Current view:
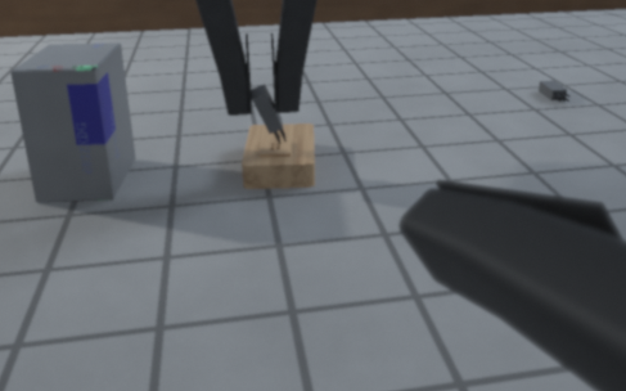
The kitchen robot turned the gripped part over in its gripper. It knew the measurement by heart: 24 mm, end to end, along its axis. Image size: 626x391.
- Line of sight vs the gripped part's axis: 61°

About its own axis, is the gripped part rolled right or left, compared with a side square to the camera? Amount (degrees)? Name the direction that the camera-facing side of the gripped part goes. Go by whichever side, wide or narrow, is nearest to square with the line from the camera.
Can't tell exactly from this view: somewhere between 28° left and 14° right. A closer look or another angle would help.
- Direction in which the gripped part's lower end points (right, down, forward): [0.35, 0.79, 0.51]

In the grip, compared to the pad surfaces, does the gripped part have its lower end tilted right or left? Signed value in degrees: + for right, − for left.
21

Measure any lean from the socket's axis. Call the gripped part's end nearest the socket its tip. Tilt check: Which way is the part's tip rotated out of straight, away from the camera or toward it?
The tip is rotated 9° away from the camera.

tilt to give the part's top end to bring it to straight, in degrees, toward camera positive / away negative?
-9°
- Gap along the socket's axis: 3.6 mm
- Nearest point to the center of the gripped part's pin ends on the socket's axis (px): [275, 138]
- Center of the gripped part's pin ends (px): [282, 139]

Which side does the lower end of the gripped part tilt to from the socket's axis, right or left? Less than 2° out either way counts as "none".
Right
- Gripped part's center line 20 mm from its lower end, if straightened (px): [280, 93]

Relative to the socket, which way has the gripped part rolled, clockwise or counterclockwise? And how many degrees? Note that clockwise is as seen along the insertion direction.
Hard to tell from this view: probably between 14° clockwise and 28° counterclockwise. I'd look again from closer, or from another side.

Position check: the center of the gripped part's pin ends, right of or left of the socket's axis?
Right

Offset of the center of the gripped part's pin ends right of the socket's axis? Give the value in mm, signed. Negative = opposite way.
3.0
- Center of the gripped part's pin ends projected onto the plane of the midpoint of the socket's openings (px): [282, 147]
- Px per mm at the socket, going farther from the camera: 0.9
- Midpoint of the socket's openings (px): [275, 146]
